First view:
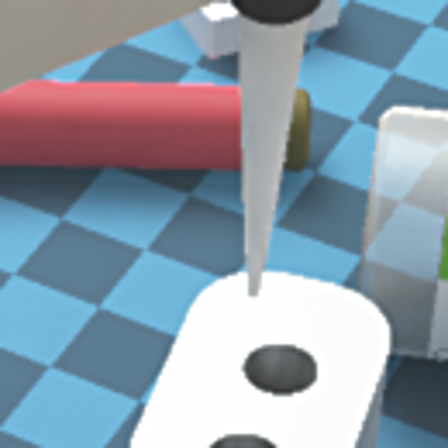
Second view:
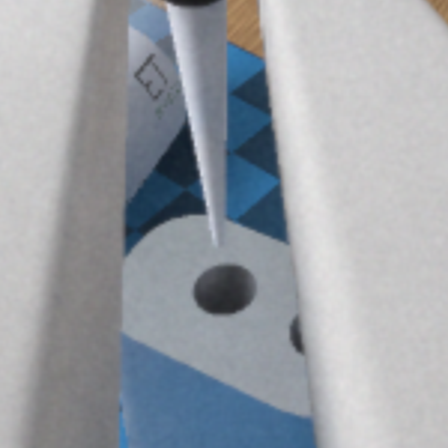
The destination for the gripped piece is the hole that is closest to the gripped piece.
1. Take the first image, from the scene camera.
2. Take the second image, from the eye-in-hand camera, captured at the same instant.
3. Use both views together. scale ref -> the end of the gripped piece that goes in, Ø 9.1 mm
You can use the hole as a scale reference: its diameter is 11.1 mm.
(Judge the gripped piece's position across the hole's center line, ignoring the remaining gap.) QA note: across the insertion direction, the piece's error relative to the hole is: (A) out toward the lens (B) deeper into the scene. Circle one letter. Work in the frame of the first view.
A

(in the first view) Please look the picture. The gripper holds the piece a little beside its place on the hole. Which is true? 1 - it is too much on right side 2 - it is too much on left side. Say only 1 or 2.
2

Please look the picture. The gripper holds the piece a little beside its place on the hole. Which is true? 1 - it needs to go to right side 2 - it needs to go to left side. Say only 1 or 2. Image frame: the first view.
1
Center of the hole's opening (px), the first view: (280, 369)
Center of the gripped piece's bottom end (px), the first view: (253, 294)
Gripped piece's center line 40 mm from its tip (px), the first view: (269, 59)
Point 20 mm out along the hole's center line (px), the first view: (289, 263)
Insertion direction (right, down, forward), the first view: [0.00, 0.69, 0.72]
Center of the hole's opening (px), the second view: (225, 289)
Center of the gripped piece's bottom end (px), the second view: (219, 242)
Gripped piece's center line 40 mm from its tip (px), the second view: (200, 39)
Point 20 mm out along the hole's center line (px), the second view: (216, 200)
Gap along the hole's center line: 15.6 mm
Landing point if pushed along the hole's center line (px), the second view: (226, 312)
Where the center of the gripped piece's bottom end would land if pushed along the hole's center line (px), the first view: (247, 376)

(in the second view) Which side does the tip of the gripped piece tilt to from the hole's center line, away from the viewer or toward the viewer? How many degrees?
0.0°
